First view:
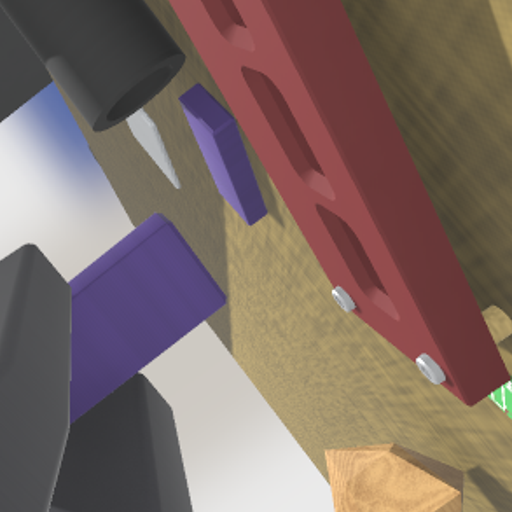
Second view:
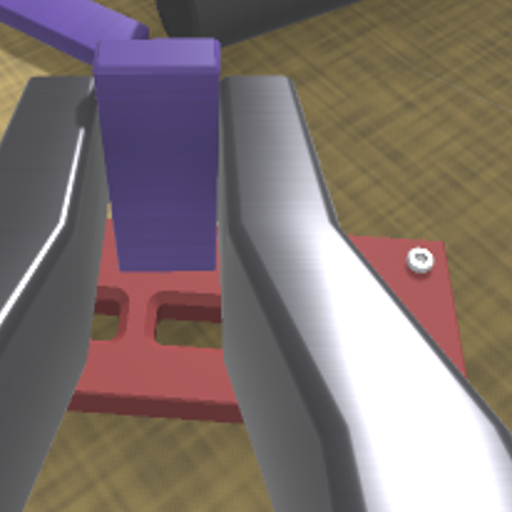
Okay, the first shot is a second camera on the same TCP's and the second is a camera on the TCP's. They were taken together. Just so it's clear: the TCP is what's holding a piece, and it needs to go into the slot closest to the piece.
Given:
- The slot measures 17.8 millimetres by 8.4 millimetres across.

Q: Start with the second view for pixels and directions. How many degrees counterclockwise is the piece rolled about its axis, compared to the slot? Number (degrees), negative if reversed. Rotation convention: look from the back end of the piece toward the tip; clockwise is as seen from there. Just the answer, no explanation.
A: 4.1

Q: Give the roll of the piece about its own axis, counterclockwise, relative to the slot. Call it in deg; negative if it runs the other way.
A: 4.1

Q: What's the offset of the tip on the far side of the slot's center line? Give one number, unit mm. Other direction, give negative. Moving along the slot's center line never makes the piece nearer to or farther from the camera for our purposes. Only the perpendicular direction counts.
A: 0.5

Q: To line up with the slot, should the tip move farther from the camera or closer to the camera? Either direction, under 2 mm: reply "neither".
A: neither

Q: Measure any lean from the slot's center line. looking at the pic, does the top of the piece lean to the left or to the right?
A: left

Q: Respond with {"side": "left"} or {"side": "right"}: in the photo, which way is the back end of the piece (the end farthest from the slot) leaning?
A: {"side": "left"}

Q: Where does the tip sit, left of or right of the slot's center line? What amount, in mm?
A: 6.5 mm left
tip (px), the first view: (194, 255)
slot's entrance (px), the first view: (288, 134)
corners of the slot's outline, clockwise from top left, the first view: (245, 74), (273, 86), (330, 193), (301, 176)
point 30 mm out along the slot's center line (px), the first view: (110, 268)
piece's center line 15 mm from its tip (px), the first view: (111, 320)
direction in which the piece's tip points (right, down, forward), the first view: [0.78, -0.61, -0.11]
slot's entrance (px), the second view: (204, 321)
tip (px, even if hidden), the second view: (167, 257)
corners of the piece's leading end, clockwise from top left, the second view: (124, 245), (211, 244), (212, 270), (123, 270)
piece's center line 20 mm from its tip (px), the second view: (163, 180)
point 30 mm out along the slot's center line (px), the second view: (209, 221)
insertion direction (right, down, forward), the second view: [-0.02, 0.69, 0.72]
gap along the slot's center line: 19.4 mm
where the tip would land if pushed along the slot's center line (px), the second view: (168, 318)
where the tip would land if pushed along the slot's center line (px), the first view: (307, 171)

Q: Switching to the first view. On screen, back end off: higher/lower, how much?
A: Lower, 1.5°

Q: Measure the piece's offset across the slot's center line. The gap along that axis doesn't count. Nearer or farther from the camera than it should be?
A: farther

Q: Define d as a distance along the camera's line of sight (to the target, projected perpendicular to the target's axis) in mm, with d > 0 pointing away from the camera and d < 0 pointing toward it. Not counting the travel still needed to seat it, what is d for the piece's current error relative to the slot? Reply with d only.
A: 3.2
